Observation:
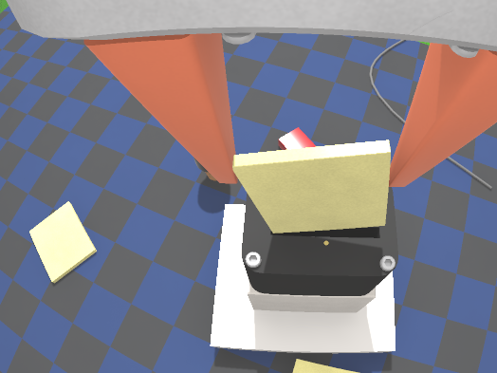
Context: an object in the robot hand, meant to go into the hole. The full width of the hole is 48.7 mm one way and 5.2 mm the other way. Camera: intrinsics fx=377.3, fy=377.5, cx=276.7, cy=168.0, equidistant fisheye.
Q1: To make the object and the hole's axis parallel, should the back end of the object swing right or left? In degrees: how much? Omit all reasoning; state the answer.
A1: Right, 12.0°
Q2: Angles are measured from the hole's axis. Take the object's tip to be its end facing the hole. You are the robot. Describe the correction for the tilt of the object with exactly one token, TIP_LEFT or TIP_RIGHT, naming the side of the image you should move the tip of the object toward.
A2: TIP_LEFT
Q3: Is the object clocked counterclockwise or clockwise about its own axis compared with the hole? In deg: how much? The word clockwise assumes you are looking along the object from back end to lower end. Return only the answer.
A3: Counterclockwise, 1.2°
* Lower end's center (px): [328, 225]
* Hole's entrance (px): [326, 231]
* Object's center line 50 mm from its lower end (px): [311, 164]
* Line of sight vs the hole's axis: 21.9°
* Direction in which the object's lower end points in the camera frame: [0.22, 0.50, 0.83]
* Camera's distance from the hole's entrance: 16.8 cm
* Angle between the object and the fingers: 12.5°
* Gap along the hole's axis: 7.2 mm
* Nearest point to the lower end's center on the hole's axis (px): [328, 225]
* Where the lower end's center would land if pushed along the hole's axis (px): [326, 231]
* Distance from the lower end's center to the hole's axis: 0.1 mm
